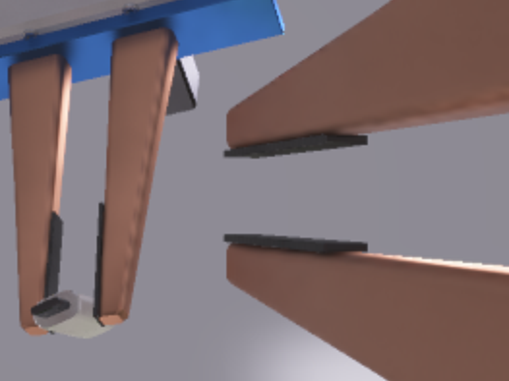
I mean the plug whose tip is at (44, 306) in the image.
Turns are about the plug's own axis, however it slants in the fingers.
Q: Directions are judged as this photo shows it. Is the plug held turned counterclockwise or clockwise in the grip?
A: counterclockwise

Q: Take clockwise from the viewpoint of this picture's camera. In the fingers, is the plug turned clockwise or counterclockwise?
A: counterclockwise

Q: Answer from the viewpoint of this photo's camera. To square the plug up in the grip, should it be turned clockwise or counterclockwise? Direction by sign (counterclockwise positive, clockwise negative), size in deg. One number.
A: -14
